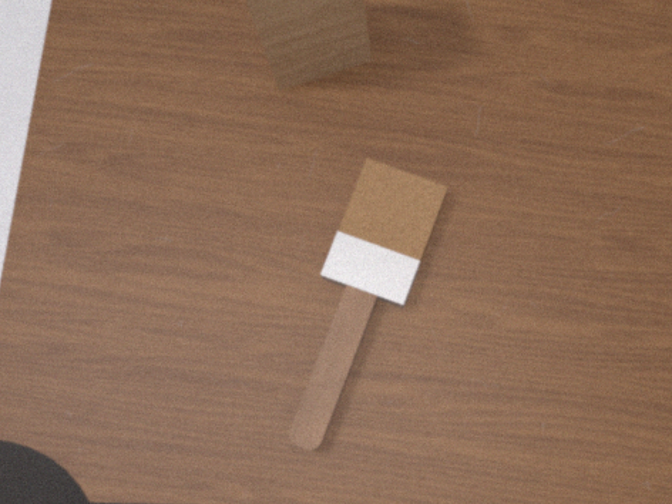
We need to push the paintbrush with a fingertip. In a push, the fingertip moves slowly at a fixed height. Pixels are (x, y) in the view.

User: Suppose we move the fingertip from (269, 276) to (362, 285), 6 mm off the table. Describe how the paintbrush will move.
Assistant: It slides along with almost no turn.
